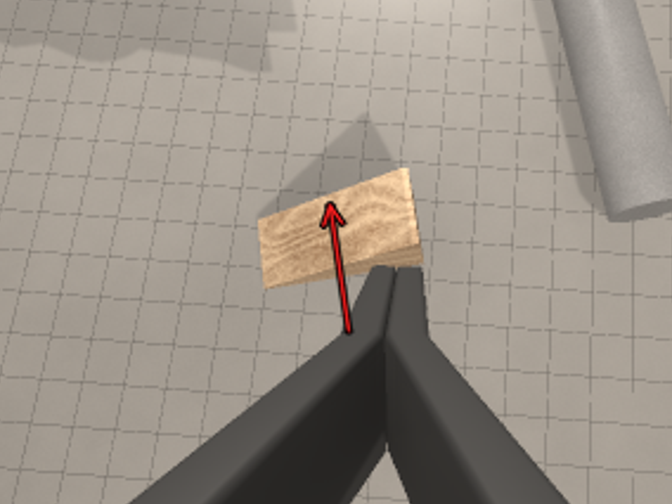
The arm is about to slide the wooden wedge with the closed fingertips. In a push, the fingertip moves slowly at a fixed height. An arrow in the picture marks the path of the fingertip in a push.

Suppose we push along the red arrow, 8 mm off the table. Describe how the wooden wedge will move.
It slides, and turns clockwise by about 60° (seen from above).
